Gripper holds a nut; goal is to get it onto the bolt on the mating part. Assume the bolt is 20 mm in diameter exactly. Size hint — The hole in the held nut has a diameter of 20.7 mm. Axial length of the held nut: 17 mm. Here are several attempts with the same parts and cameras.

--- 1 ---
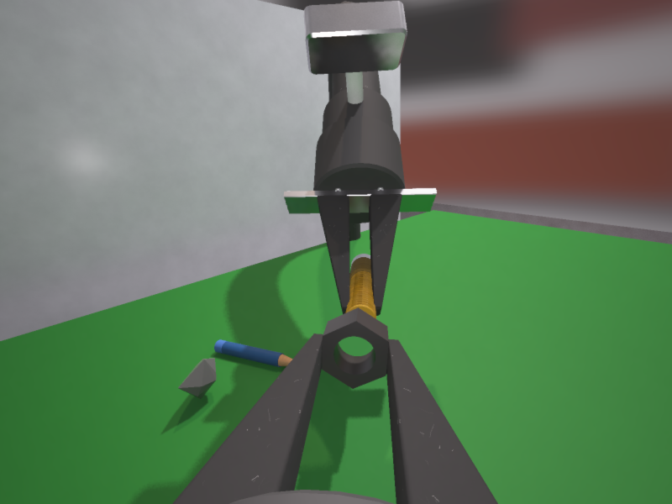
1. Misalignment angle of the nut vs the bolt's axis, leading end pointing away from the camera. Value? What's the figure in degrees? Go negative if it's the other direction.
3

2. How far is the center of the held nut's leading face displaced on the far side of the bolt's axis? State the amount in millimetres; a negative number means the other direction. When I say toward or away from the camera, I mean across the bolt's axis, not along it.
-1.8

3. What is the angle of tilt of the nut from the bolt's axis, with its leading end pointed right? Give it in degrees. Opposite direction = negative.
1

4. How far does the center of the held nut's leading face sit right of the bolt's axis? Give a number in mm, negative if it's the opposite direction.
-1.6

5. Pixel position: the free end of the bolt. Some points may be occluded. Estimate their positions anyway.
[360, 319]

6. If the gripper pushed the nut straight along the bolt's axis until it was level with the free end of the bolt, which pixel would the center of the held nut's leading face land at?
[358, 316]

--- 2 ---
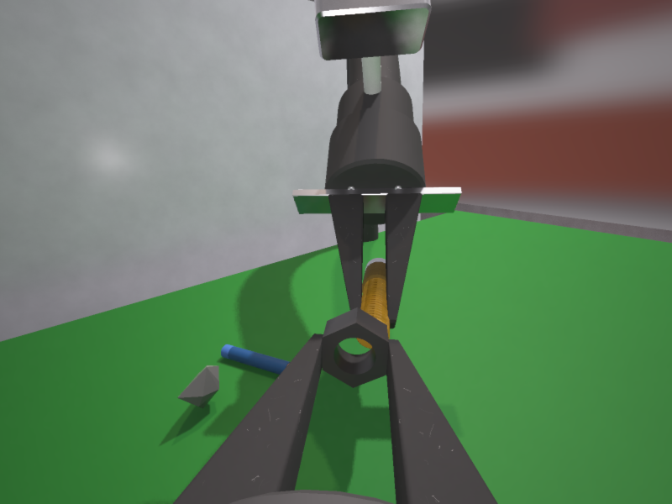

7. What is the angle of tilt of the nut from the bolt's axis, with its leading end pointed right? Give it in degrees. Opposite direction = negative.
-4

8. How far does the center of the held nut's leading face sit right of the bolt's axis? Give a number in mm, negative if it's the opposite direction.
-8.3

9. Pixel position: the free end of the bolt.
[372, 334]

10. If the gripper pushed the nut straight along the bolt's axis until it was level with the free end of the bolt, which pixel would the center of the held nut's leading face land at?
[357, 332]

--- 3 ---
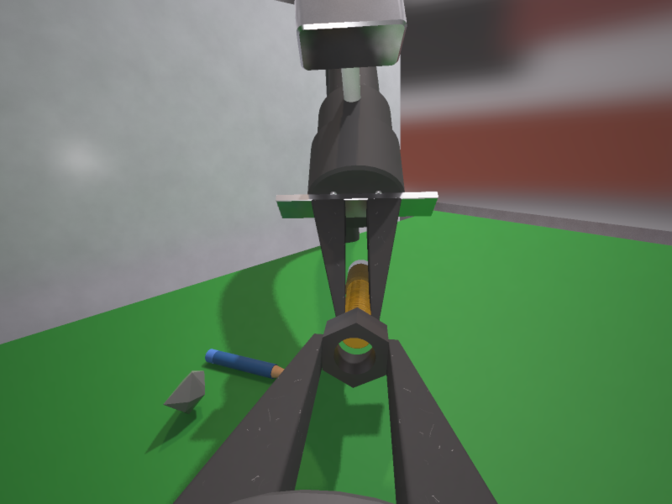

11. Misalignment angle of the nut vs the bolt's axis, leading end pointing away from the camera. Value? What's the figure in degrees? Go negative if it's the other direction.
0

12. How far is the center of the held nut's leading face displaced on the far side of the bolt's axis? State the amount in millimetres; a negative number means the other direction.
-4.4

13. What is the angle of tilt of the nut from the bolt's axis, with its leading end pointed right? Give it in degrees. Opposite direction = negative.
0

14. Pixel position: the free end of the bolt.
[356, 334]

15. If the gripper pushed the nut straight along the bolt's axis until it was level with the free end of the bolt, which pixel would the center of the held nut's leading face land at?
[356, 327]

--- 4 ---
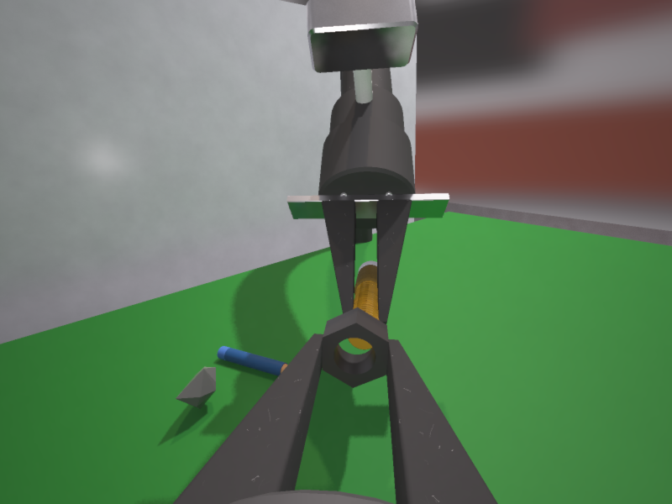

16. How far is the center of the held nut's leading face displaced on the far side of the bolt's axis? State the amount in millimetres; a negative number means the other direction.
-4.9

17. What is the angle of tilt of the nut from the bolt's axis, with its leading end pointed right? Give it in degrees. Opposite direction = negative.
-3

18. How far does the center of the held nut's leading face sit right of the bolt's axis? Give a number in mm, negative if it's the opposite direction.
-3.9

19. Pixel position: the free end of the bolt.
[363, 335]

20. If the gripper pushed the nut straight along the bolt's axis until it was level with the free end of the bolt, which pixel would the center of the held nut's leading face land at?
[357, 327]

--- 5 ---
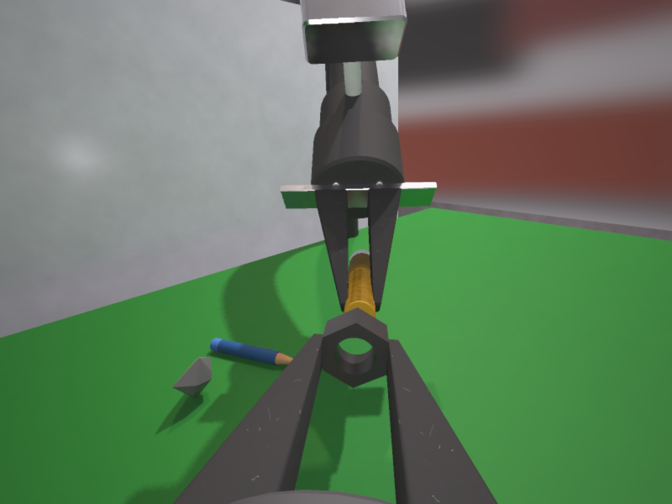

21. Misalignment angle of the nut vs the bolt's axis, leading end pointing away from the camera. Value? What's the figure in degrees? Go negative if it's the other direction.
0

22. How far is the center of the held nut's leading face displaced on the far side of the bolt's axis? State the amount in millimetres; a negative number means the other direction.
2.1

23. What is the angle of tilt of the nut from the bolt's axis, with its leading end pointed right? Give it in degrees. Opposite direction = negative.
0

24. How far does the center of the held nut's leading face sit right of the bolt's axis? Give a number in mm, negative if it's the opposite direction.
-1.4

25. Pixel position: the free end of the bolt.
[359, 315]

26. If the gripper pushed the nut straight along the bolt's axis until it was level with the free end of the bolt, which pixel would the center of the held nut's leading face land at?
[357, 318]

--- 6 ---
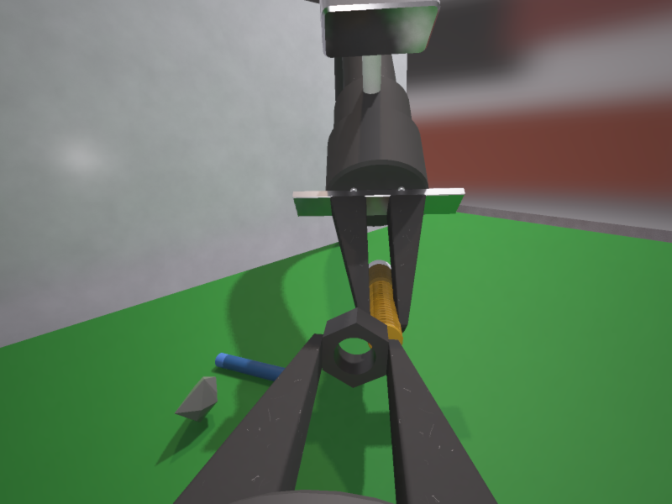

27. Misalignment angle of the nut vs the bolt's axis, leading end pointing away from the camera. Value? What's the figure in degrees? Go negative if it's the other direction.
0

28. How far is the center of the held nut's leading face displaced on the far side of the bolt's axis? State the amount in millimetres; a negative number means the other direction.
-1.3

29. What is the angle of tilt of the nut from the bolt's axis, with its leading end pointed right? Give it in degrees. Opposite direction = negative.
0

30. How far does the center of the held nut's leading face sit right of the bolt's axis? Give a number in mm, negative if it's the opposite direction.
-15.6

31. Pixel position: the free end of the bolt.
[384, 340]

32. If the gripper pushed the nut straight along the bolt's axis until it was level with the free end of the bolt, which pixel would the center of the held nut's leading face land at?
[356, 337]

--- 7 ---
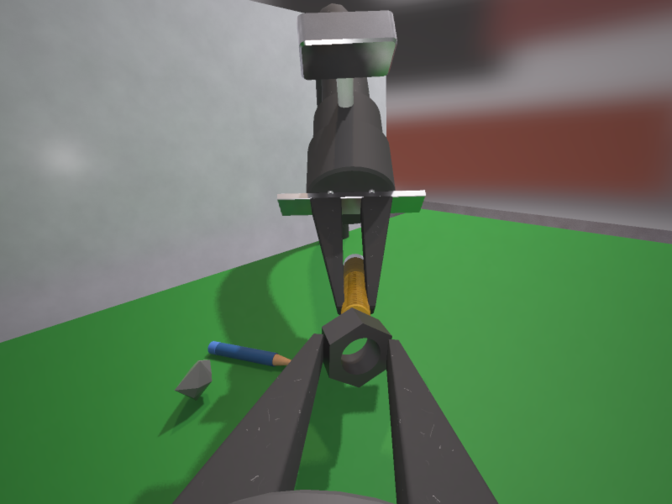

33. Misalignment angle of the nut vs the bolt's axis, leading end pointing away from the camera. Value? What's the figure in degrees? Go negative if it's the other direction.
-2

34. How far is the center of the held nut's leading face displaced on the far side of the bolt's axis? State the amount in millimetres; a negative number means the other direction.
-5.9

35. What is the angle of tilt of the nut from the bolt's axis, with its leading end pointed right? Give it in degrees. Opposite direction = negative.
-19

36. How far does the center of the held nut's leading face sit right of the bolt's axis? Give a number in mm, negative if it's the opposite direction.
-3.2

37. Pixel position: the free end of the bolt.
[355, 318]

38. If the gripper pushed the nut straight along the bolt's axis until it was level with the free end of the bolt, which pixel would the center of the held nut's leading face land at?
[350, 310]

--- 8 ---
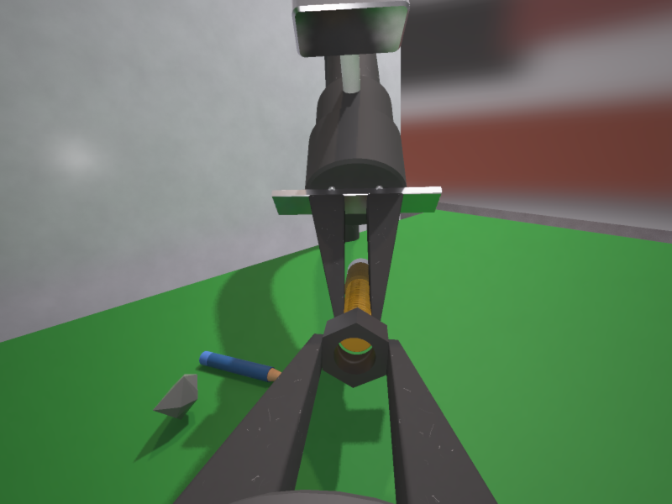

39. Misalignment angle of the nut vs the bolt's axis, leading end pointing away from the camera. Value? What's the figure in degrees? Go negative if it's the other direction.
0

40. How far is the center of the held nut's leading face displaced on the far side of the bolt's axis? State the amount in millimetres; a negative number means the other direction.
0.0

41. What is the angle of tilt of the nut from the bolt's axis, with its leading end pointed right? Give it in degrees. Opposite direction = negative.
0

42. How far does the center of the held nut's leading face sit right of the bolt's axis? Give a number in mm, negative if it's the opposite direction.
0.0

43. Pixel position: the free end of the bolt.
[356, 337]

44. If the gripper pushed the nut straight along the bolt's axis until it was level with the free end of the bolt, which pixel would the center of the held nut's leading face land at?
[356, 337]
